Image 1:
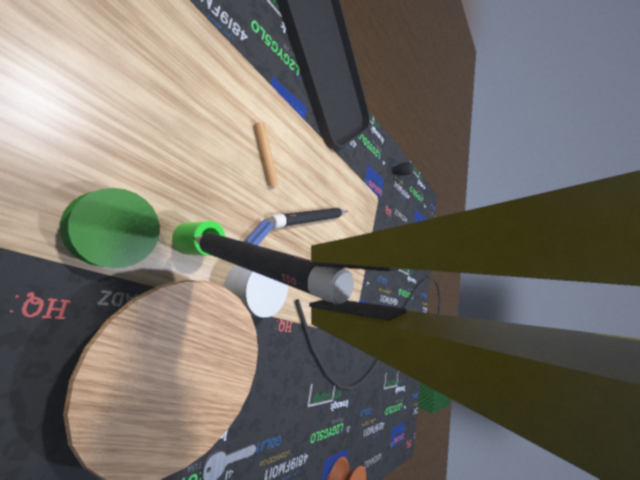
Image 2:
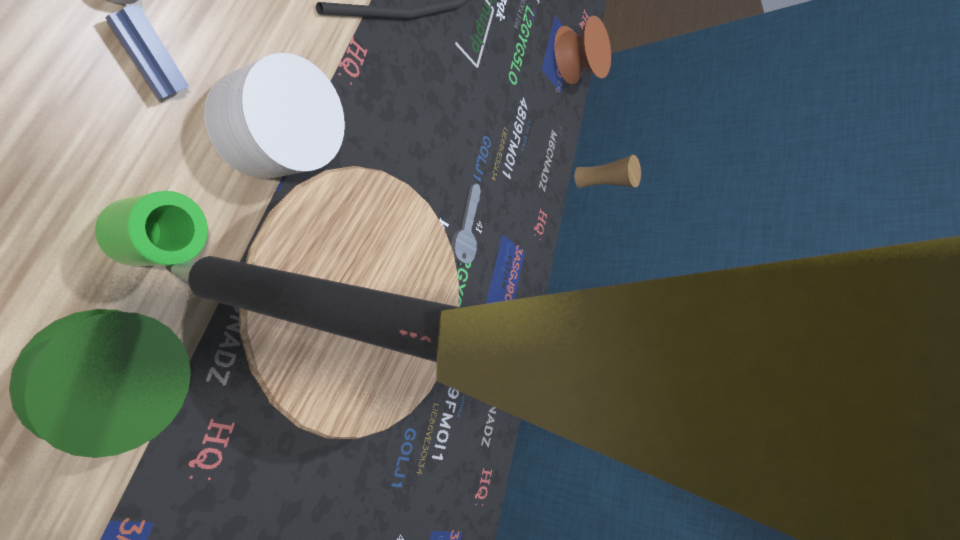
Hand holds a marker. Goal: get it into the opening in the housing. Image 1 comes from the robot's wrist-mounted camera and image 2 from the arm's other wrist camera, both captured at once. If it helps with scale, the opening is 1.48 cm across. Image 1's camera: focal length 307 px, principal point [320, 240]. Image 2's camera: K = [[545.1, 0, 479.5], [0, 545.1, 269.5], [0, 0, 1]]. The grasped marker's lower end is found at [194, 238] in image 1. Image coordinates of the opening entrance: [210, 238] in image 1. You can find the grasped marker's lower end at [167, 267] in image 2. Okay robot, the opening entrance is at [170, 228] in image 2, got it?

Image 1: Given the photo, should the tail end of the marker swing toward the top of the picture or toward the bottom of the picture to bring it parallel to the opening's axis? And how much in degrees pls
7.9° up
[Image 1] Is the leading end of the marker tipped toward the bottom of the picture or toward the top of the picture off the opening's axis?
up
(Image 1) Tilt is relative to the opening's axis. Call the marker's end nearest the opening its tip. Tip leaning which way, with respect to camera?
Away from the camera.
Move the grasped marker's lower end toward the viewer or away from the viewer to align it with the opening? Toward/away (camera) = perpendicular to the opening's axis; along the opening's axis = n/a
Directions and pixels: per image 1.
away
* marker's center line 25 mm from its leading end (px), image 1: [211, 244]
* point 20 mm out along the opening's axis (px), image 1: [228, 238]
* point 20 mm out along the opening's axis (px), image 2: [200, 224]
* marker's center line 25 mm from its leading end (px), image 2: [215, 278]
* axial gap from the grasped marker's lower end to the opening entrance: 1.2 mm
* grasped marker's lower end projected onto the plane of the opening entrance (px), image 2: [165, 267]
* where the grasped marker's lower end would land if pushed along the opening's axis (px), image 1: [193, 238]
